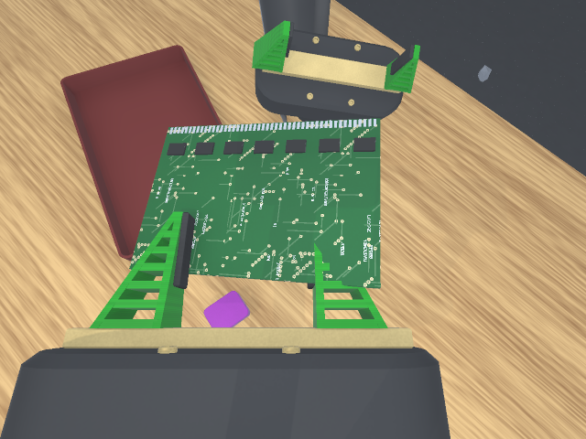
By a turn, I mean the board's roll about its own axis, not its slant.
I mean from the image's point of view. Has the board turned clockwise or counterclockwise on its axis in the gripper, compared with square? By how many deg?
11 degrees counterclockwise
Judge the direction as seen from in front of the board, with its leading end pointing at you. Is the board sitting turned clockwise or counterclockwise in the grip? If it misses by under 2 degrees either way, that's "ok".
clockwise
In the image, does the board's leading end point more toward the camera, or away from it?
away
